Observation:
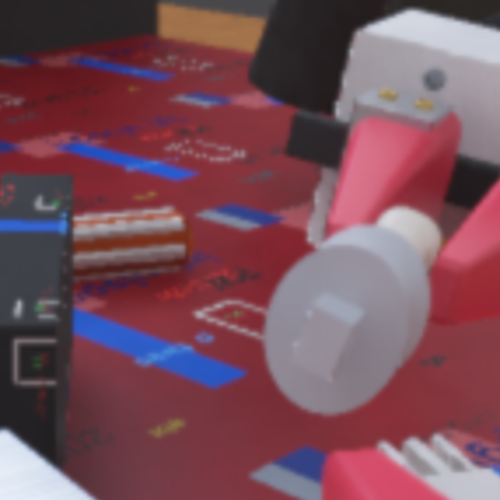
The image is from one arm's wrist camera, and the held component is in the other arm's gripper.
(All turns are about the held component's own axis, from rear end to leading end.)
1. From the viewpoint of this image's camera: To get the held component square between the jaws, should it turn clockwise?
No

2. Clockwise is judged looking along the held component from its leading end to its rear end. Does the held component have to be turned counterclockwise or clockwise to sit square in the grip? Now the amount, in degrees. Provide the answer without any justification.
Counterclockwise, 8 degrees

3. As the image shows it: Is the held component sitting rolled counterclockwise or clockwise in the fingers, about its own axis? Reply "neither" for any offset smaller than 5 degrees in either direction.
Clockwise
